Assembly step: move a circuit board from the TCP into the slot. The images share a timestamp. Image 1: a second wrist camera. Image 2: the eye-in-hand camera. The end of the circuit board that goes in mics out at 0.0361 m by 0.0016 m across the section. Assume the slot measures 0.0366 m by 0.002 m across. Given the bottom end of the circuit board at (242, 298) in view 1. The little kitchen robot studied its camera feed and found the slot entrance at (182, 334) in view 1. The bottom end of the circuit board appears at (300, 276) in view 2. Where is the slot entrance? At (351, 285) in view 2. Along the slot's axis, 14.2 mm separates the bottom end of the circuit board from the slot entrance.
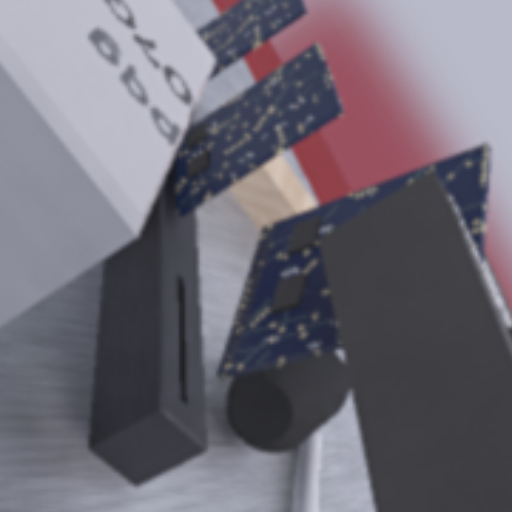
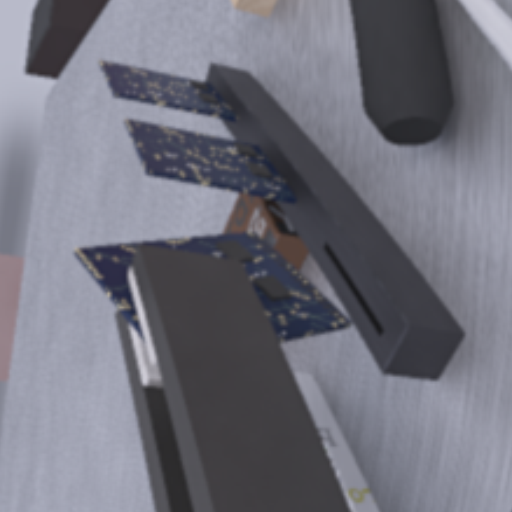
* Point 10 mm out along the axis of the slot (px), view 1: (224, 309)
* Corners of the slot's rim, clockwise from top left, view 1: (177, 273), (183, 279), (187, 405), (180, 399)
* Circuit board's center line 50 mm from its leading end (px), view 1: (483, 220)
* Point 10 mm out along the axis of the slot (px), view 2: (316, 279)
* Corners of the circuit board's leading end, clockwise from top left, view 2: (255, 230), (353, 322), (350, 328), (253, 236)
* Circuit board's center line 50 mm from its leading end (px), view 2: (116, 302)
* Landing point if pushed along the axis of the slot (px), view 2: (351, 285)
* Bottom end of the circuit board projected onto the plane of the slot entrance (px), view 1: (182, 334)
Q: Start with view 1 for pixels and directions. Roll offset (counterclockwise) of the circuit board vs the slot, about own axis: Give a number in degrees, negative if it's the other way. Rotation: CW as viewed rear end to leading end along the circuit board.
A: 0
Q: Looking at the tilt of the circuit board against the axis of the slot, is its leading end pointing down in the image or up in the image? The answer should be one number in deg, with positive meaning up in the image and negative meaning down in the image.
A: 10
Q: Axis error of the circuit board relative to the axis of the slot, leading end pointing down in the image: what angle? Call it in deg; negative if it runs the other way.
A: -10
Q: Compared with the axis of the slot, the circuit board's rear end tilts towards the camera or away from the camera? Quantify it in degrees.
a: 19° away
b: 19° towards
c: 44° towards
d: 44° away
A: b
